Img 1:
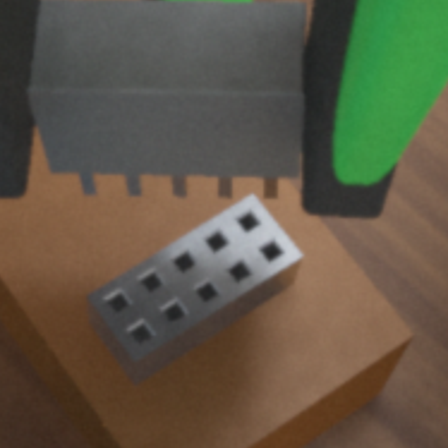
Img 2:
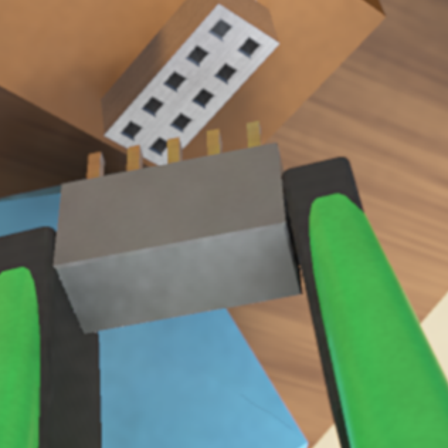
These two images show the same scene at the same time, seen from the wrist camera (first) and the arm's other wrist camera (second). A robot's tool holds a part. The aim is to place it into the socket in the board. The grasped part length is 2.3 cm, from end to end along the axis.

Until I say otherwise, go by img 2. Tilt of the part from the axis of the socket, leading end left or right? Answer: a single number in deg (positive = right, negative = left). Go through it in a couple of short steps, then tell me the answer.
Leading end at (179, 158)
20 mm back along its center line: (180, 264)
If it were straight, that would be at (197, 265)
The difference has a component of 17.3 px left
At about 8.69 px/mm, that's 17.3 / 8.69 = 2.0 mm
Its back end leans asin(2.0 / 20) = 6° that way, so its leading end points right
=> 6

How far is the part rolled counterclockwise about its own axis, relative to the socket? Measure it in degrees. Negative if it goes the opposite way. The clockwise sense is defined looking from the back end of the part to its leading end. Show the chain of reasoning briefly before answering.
Across its leading end, its midline runs from (96, 174) to (263, 141)
Matched to the socket, that would run from (128, 210) to (234, 102)
So it's rolled about 38° clockwise
=> -38

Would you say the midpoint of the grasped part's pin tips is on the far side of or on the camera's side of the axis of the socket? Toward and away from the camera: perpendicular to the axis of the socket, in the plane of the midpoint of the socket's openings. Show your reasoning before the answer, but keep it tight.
Img 2: leading end at (179, 158), socket at (190, 90)
Img 1: leading end at (181, 172), socket at (195, 275)
Let g be the gap along the axis, d the offset away from img 2's camera, and s the offset to the right in img 2
s ≈ -3.0 mm
In img 2 it looks 8.1 mm out along the axis: 0.58 g + 0.81 d + 0.01 s = 8.1
In img 1 it looks 11.5 mm out along the axis: 0.42 g - 0.91 d - 0.04 s = 11.5
Solving: g = 19.1 mm, d = -3.7 mm
=> camera's side

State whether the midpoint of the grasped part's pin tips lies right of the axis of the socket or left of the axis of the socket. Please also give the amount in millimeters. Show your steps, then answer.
Leading end at (179, 158), socket at (190, 90)
Gap along the axis ≈ 19.1 mm
Pushed straight in, it lands at (164, 72)
Its miss has a component of 21.9 px left
Scale that way ≈ 7.19 px/mm
Offset = 21.9 / 7.19 = 3.0 mm
=> left, 3.0 mm

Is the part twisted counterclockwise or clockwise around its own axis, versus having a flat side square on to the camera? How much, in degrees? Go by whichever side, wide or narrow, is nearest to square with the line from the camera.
counterclockwise, 14°

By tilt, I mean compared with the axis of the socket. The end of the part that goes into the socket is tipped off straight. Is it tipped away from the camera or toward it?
away

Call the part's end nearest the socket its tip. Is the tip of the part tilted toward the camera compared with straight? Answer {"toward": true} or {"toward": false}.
{"toward": false}

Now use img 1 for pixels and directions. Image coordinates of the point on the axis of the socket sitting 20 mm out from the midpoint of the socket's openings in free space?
(204, 200)

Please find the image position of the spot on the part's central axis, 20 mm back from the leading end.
(170, 62)

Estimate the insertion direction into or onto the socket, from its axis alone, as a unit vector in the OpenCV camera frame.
[-0.06, 0.37, 0.93]

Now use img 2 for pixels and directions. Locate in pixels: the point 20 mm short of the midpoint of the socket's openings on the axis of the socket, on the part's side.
(207, 180)

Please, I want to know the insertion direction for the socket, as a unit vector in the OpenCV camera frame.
[-0.14, -0.68, 0.72]

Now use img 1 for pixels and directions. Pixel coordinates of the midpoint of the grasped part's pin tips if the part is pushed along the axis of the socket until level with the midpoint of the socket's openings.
(176, 246)

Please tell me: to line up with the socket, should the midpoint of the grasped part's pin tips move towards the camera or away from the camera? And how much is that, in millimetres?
towards, 3.9 mm

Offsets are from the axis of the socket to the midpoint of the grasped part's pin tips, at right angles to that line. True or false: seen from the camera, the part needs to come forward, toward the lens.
True

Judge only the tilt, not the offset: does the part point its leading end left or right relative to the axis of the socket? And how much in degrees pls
right, 6°

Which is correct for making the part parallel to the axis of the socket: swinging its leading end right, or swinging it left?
left
